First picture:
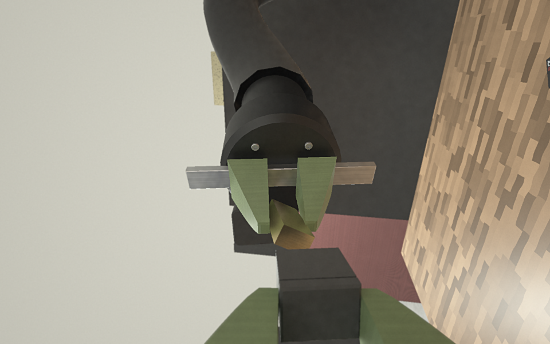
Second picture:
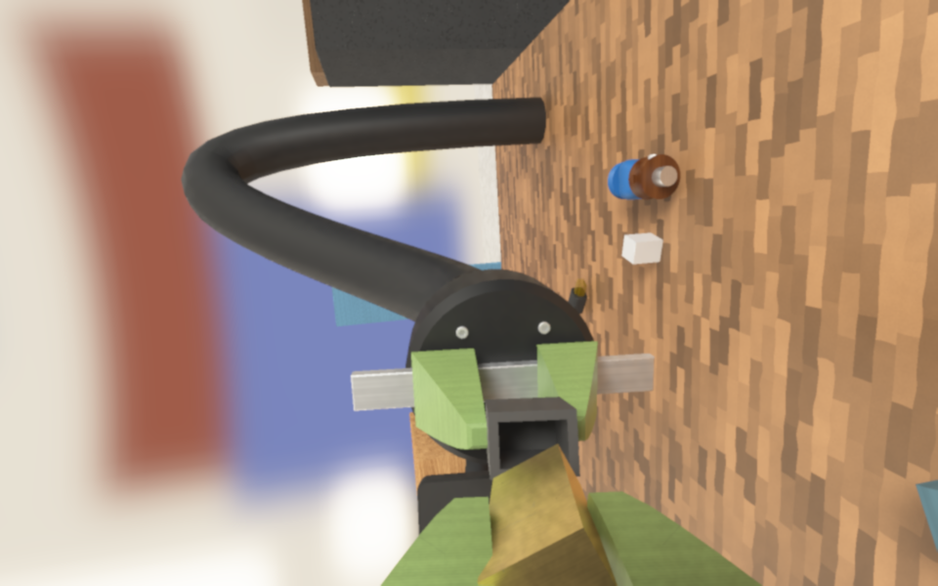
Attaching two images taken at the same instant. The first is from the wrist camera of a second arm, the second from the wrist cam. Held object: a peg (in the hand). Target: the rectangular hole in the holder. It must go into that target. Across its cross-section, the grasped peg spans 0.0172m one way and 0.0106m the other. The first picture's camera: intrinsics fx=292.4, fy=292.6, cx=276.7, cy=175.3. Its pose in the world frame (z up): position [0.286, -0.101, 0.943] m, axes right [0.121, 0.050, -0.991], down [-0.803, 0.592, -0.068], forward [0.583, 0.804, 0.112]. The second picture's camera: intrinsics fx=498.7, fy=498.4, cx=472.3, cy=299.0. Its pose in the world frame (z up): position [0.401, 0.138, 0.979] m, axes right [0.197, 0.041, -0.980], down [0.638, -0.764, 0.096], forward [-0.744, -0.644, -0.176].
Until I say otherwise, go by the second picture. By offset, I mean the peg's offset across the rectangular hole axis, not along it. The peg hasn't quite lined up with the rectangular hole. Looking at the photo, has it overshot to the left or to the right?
It has overshot to the left.
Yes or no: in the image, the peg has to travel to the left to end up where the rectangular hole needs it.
No
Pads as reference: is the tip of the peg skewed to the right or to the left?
Right
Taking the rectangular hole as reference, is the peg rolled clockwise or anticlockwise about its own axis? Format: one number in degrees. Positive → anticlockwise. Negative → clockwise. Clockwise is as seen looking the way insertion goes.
27
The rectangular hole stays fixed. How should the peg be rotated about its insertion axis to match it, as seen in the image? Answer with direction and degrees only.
clockwise 27 degrees
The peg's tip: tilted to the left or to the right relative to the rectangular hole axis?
Right
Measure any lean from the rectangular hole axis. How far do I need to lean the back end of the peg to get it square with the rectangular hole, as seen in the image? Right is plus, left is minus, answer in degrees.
5°
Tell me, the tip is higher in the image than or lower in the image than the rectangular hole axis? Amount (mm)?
Lower, 3.3 mm
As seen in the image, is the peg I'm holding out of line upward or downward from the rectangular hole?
downward
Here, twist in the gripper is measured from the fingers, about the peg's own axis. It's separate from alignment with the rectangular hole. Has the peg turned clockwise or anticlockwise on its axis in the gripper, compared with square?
Anticlockwise
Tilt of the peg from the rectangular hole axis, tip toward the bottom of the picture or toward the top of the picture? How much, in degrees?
Up, 2°
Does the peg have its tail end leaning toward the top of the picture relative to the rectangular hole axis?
No
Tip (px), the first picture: (294, 240)
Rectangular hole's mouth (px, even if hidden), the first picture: (307, 270)
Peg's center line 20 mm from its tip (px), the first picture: (287, 225)
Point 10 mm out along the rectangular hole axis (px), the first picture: (303, 259)
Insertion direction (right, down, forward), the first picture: [0.05, 0.16, -0.99]
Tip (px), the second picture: (536, 481)
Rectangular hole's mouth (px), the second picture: (533, 444)
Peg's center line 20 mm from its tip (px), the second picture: (540, 516)
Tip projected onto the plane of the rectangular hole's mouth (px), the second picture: (525, 456)
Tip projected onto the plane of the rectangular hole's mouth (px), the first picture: (301, 263)
